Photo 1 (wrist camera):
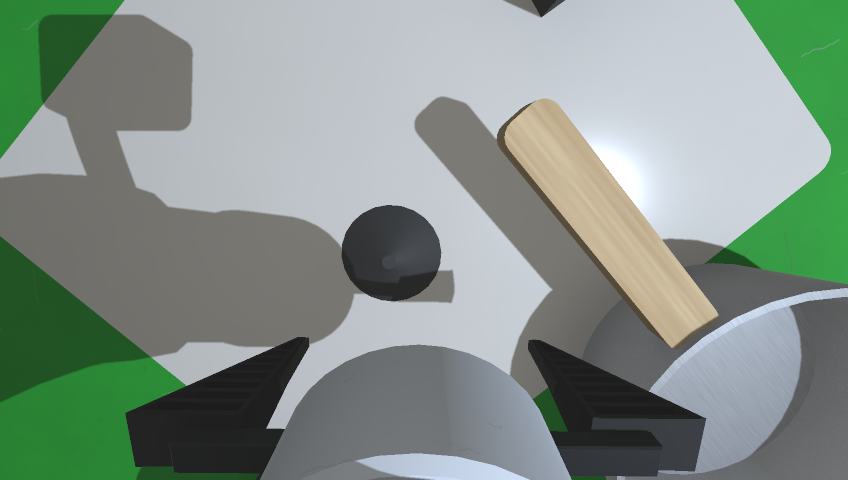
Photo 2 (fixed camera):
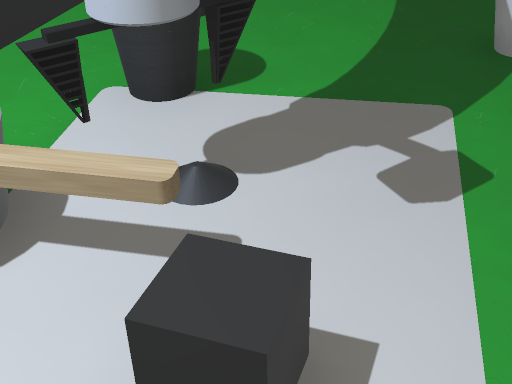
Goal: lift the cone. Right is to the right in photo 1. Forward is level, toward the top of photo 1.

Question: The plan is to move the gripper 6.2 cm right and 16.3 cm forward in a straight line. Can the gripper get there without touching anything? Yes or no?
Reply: No
